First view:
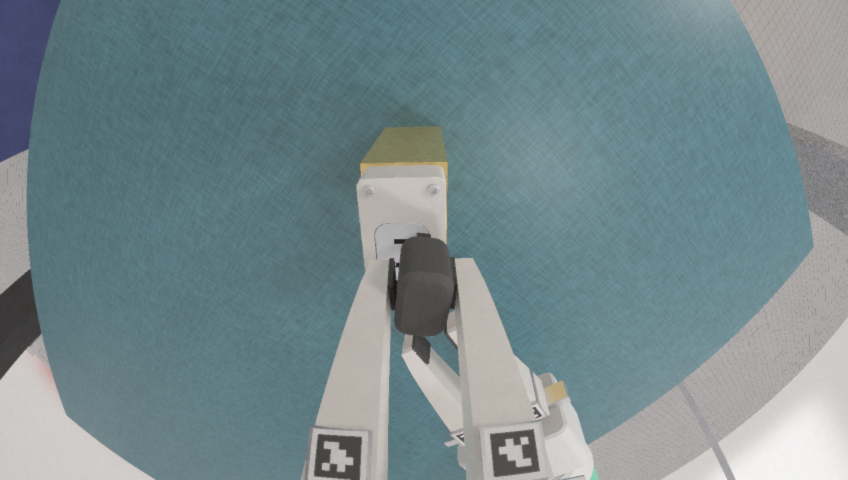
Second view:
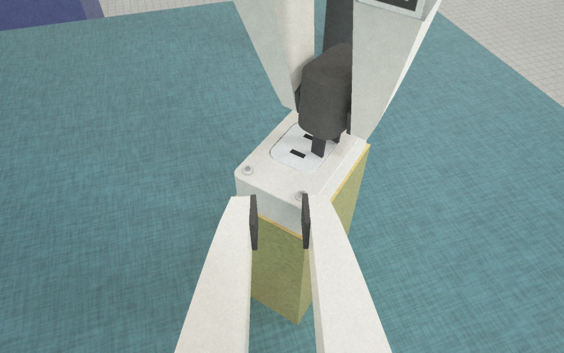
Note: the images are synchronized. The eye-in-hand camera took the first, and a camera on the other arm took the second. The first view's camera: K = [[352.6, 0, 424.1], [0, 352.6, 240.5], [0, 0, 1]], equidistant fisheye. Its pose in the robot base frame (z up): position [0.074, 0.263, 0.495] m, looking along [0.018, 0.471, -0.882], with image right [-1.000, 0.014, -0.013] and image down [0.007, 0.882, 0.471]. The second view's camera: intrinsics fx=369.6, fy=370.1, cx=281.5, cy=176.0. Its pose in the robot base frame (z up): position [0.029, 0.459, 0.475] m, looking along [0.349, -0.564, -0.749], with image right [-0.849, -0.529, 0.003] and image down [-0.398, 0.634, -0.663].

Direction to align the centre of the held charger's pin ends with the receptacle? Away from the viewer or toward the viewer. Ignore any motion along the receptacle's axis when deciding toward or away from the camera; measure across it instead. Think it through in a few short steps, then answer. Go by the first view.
The first view: tip at (421, 246), receptacle at (402, 253)
The second view: tip at (325, 147), receptacle at (304, 145)
Let g be the gap along the axis, d the offset away from the first view's camera, and s the offset to the right in the first view
s ≈ 8.5 mm
In the first view it looks -4.3 mm out along the axis: 0.51 g + 0.86 d - 0.04 s = -4.3
In the second view it looks -0.3 mm out along the axis: 0.72 g - 0.58 d - 0.38 s = -0.3
Solving: g = 0.2 mm, d = -4.7 mm
=> Away
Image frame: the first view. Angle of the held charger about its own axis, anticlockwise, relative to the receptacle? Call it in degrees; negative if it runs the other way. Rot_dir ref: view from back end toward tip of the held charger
-8
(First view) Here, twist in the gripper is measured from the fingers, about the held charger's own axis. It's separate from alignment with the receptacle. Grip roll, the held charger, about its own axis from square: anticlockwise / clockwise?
Clockwise
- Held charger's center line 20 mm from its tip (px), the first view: (422, 269)
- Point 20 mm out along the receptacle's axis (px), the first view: (399, 277)
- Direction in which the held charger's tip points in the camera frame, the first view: [-0.02, -0.47, 0.88]
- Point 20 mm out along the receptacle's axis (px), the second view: (306, 112)
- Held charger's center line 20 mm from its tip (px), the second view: (330, 114)
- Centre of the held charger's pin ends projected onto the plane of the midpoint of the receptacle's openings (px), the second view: (325, 147)
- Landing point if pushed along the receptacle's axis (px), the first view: (421, 246)
